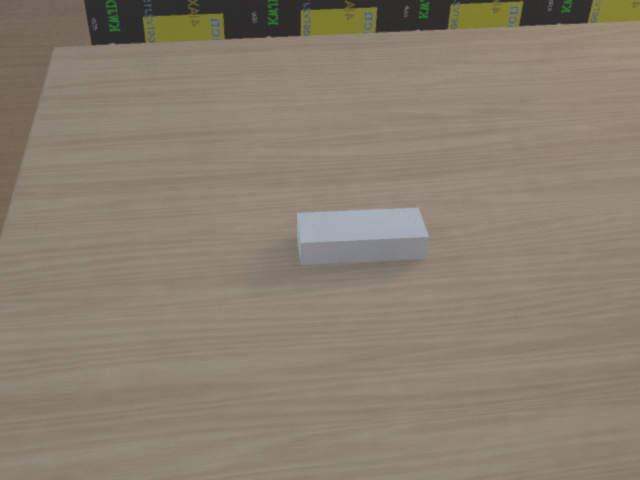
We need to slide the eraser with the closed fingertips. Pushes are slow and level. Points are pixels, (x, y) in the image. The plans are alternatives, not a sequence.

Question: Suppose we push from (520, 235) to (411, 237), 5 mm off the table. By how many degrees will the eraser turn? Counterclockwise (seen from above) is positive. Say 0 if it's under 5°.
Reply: 0

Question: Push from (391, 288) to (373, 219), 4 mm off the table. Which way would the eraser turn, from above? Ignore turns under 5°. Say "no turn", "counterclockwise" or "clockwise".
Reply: counterclockwise

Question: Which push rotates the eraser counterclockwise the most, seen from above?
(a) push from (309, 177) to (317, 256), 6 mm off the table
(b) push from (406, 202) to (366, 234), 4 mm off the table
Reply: (a)

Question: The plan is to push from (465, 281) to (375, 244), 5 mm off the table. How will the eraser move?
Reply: It slides, and turns counterclockwise by about 25° (seen from above).

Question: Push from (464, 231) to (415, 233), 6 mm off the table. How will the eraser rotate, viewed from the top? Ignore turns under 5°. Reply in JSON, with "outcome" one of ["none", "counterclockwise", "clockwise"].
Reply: {"outcome": "none"}

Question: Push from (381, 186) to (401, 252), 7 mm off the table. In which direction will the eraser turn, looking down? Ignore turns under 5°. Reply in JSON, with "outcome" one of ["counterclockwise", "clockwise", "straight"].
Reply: {"outcome": "clockwise"}

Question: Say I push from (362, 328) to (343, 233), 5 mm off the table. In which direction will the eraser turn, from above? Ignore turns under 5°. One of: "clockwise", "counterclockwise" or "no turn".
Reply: clockwise

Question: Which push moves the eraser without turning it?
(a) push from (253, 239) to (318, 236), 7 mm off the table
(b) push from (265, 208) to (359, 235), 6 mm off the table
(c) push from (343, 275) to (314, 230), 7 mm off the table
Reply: (a)
